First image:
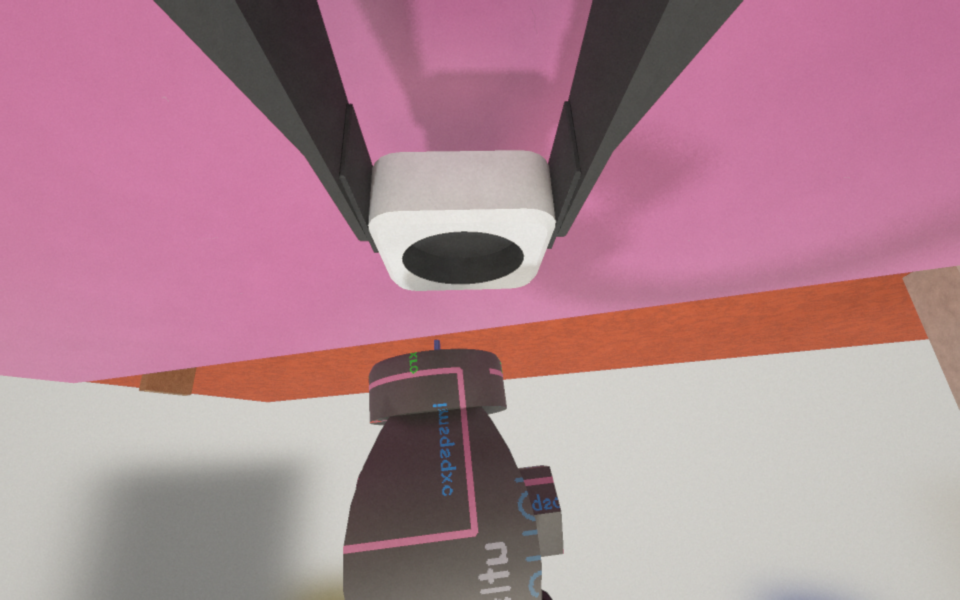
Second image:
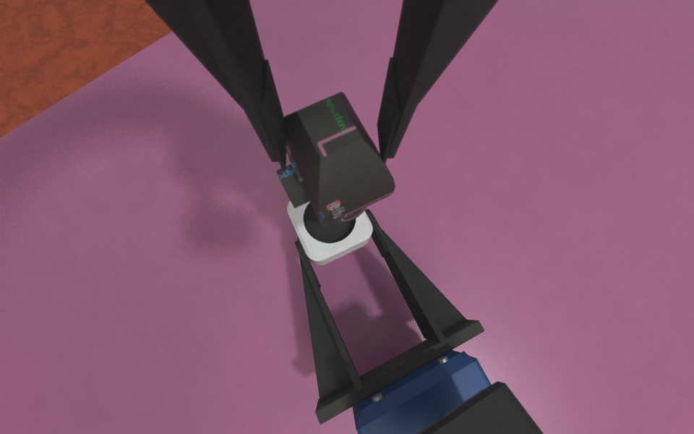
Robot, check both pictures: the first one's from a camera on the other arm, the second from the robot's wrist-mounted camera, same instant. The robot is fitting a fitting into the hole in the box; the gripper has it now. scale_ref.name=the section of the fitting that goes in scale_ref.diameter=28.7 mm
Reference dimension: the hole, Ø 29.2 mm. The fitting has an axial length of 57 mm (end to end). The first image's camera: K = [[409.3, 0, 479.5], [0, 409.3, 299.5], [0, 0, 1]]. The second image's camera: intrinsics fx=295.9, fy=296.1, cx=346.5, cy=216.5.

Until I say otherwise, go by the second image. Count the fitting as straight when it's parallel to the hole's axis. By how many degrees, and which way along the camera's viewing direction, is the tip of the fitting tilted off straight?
2° away from the camera
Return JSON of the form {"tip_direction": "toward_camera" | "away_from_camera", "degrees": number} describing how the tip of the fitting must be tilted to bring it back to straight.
{"tip_direction": "toward_camera", "degrees": 2}
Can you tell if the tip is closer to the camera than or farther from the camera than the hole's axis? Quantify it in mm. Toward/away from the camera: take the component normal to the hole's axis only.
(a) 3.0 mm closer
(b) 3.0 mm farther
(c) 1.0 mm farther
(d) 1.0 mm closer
b
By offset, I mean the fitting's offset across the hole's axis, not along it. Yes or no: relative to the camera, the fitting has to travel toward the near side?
Yes
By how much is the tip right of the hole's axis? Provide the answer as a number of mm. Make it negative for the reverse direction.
6.0
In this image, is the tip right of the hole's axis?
Yes
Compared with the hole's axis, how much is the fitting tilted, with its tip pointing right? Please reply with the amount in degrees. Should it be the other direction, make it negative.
4
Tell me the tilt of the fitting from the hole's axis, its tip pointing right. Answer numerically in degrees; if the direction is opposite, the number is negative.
4
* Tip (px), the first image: (435, 364)
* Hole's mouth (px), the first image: (463, 261)
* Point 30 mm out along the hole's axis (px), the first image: (466, 388)
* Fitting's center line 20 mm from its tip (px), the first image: (443, 461)
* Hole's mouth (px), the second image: (329, 217)
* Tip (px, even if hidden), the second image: (340, 194)
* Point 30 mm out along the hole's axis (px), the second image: (327, 196)
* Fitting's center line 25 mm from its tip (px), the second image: (336, 172)
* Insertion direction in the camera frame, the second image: [-0.02, 0.32, 0.95]
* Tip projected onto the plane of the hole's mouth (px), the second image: (340, 212)
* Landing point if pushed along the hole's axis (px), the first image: (435, 263)
